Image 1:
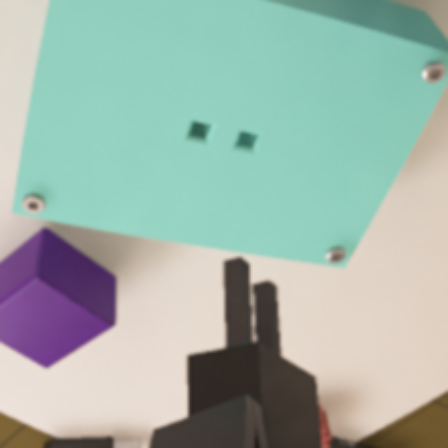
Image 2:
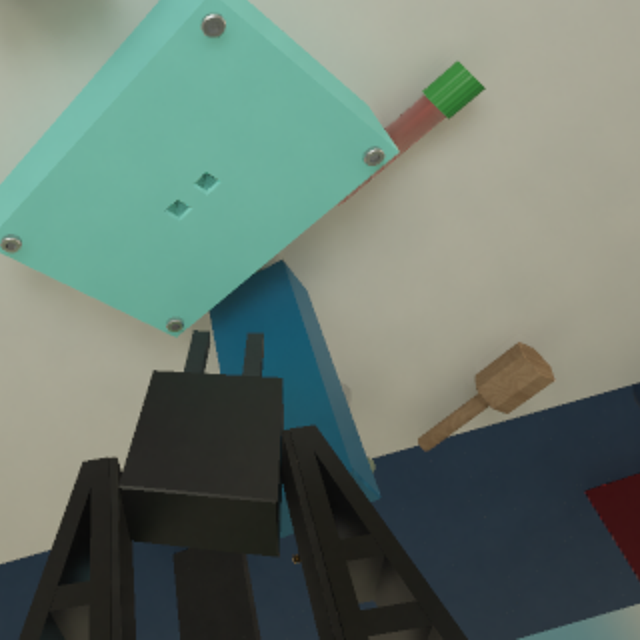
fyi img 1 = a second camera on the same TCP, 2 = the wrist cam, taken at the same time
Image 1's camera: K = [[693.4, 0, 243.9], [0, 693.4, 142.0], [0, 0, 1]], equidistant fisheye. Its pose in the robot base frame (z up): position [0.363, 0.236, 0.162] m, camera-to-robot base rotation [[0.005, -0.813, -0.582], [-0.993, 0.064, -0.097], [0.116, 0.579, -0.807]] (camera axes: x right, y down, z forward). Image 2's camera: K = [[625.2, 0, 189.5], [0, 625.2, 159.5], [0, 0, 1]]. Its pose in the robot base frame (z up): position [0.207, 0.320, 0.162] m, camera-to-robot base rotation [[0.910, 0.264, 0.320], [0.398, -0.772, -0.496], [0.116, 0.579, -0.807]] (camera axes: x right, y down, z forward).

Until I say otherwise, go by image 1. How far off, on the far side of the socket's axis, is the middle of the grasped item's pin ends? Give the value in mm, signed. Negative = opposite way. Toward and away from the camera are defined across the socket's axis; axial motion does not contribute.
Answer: -2.7
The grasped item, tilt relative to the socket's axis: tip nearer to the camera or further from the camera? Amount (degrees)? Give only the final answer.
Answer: 18.7° nearer
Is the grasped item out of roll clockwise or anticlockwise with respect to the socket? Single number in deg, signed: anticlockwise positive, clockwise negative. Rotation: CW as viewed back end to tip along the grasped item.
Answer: -43.4
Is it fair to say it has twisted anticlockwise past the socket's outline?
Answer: No
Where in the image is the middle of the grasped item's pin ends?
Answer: [251, 273]
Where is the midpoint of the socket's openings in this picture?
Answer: [224, 136]
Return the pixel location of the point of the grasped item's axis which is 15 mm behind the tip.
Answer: [255, 350]
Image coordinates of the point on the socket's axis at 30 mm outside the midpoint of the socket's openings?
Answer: [237, 220]
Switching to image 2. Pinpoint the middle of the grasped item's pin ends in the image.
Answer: [228, 338]
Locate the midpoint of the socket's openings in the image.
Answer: [192, 197]
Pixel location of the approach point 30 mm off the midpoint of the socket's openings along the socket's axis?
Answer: [207, 274]
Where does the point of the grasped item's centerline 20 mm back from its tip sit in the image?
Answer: [217, 407]
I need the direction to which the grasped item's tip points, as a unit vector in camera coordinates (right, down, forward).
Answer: [0.16, -0.41, 0.90]
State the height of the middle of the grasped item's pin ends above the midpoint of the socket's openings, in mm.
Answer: 48.2
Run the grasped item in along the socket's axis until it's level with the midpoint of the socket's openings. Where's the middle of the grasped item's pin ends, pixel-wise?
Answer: [200, 201]
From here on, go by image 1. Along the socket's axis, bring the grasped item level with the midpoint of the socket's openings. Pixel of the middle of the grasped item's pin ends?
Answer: [226, 127]
